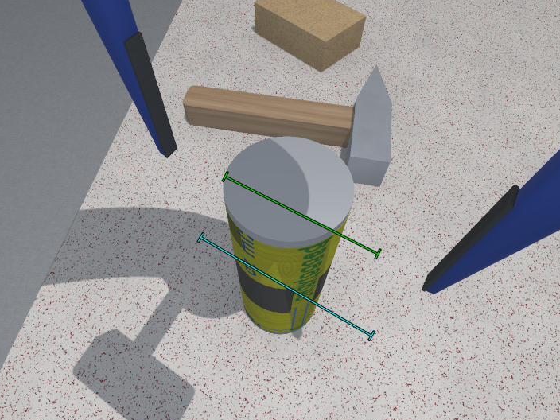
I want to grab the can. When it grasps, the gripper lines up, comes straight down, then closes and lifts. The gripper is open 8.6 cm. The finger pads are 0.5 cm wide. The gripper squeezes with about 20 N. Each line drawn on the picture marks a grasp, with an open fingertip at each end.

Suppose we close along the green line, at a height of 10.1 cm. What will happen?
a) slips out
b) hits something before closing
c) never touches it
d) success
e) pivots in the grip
d
